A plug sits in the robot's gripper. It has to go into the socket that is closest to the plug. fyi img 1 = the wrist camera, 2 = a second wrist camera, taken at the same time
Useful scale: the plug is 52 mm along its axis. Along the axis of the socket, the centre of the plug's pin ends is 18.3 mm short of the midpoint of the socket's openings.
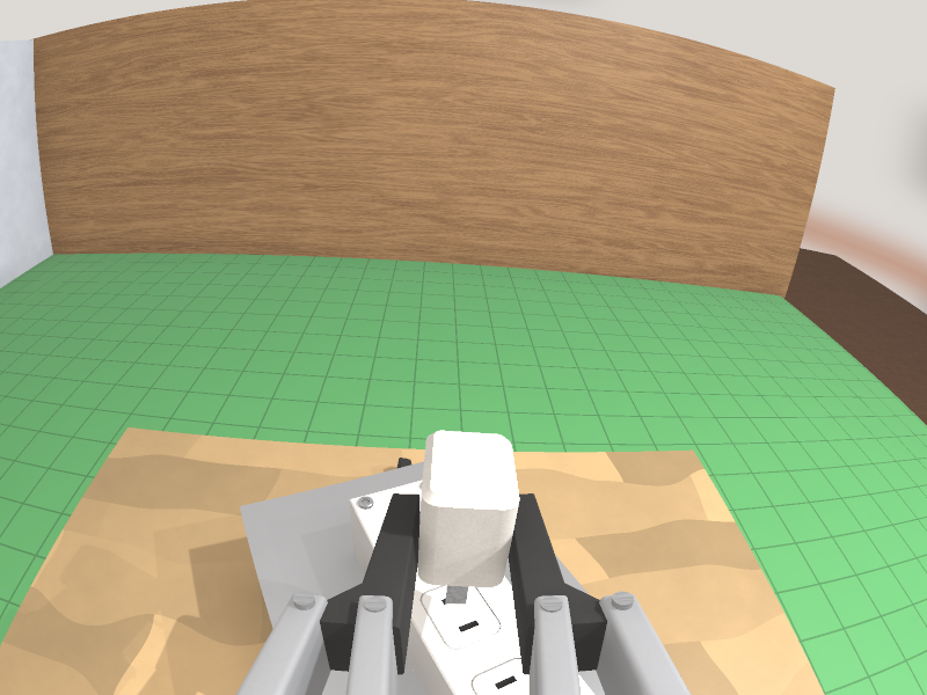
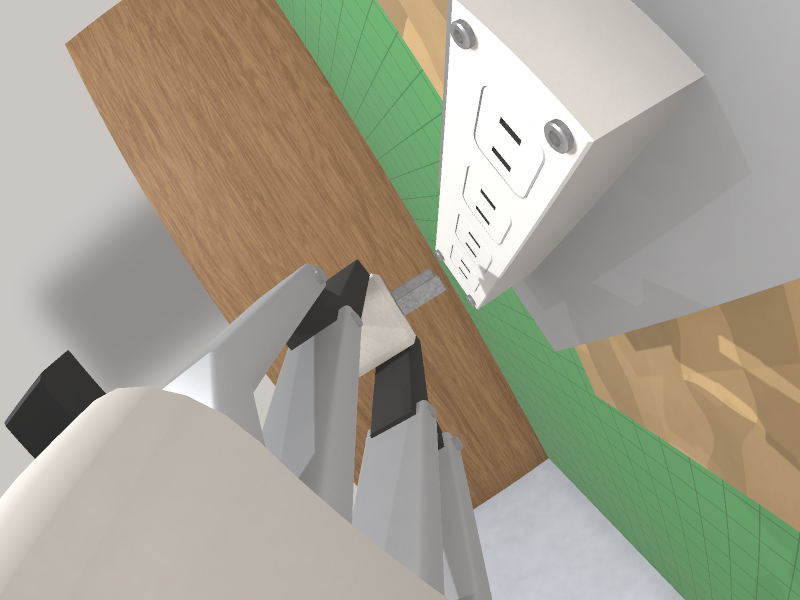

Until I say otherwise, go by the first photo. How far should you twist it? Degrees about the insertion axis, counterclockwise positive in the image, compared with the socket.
+28

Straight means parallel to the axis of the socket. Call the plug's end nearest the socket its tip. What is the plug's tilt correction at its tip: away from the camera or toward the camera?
The tip needs 4° away from the camera.

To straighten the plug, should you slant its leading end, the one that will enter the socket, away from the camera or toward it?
away

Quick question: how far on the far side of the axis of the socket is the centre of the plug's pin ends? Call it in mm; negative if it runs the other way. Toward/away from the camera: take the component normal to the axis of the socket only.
-2

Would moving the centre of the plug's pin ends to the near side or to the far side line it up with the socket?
Far side

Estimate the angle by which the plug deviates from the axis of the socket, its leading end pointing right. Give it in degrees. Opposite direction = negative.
0

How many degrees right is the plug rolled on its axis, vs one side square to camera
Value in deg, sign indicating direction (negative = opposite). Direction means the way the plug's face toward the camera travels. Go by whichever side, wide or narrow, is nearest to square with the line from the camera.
5
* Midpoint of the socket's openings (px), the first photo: (460, 612)
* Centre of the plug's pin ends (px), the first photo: (455, 587)
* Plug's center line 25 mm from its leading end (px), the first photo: (462, 534)
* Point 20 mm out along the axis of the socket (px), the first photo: (465, 580)
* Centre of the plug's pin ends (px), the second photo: (437, 278)
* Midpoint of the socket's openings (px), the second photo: (472, 245)
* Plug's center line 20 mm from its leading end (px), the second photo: (391, 306)
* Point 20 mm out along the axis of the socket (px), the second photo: (428, 273)
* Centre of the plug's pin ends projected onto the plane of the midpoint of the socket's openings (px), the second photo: (477, 251)
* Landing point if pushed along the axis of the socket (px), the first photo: (451, 616)

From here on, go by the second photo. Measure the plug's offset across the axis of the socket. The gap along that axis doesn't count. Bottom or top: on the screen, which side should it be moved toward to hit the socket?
top

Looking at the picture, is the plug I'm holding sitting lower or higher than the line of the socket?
lower
